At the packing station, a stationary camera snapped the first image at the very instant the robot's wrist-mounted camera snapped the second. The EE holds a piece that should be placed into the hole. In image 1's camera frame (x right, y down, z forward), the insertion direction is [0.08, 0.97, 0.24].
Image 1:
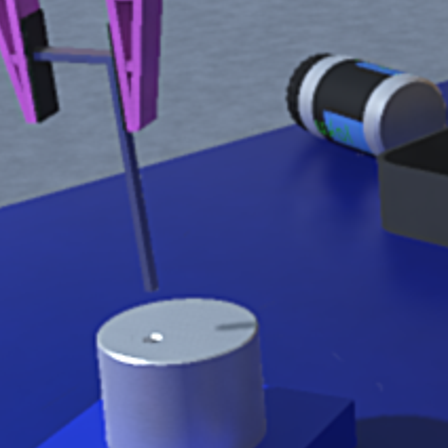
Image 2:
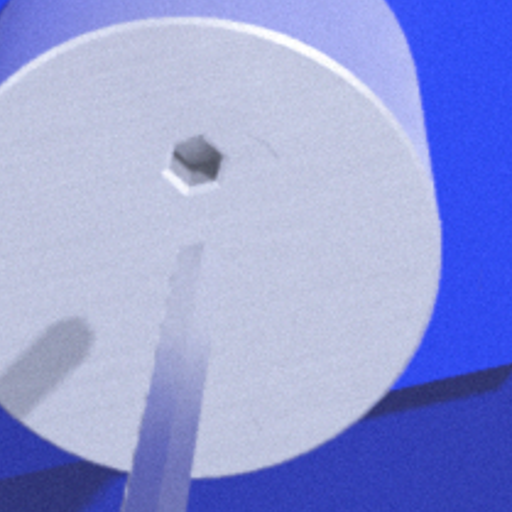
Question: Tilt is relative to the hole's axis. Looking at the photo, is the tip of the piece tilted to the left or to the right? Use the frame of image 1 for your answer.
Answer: To the right.

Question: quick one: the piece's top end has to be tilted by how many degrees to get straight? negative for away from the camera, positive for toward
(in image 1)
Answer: -5.5°

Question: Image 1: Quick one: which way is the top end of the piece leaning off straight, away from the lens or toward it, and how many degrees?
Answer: Toward the lens, 5.5°

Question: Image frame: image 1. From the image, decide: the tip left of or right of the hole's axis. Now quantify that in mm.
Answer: 1.5 mm right

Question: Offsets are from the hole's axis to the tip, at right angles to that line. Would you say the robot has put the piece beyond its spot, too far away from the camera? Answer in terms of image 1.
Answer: Yes

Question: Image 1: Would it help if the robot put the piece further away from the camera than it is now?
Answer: No
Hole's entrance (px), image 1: [151, 339]
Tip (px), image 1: [152, 288]
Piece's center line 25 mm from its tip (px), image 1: [139, 216]
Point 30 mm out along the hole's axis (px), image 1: [143, 248]
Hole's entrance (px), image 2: [195, 165]
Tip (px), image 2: [198, 264]
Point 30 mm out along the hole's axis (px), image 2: [181, 313]
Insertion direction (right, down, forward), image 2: [-0.01, -0.31, 0.95]
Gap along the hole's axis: 15.7 mm
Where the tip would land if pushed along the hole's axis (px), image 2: [204, 190]
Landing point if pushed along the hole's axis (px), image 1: [156, 335]
